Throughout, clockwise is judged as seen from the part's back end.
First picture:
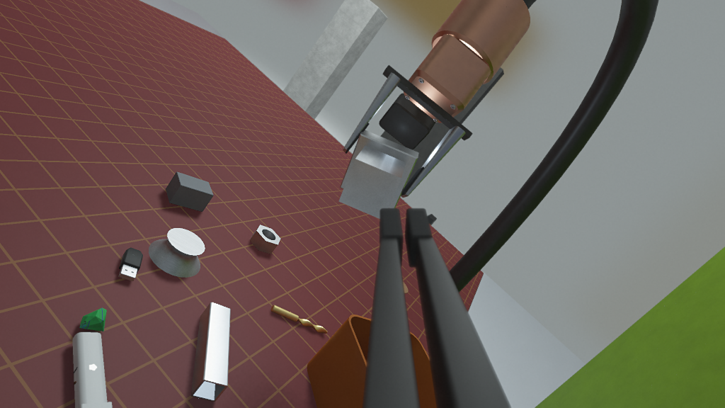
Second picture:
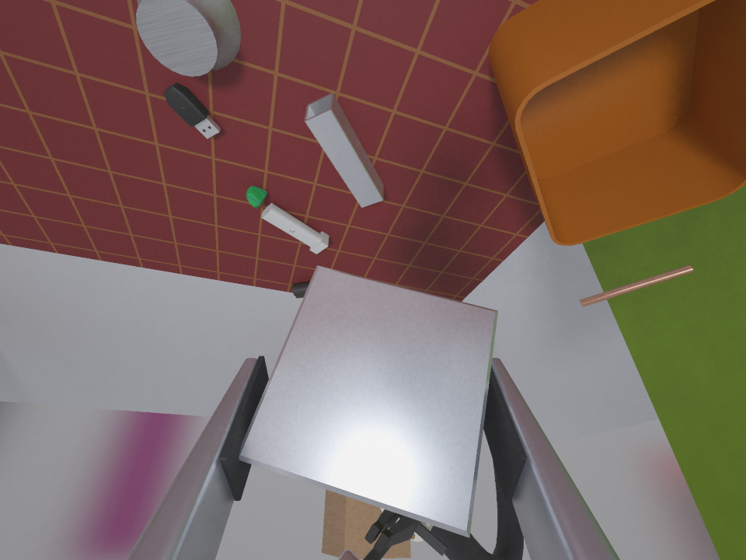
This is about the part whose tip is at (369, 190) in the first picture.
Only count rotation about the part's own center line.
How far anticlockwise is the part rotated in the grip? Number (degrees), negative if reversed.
-16
